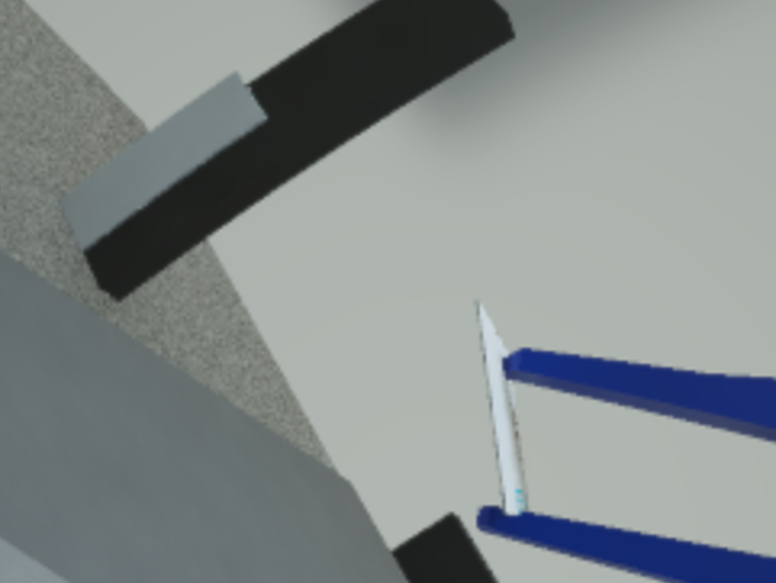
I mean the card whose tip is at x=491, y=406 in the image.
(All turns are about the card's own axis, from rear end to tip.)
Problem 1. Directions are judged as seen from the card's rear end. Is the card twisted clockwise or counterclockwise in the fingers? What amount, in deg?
16 deg clockwise
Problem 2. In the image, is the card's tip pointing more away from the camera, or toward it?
toward
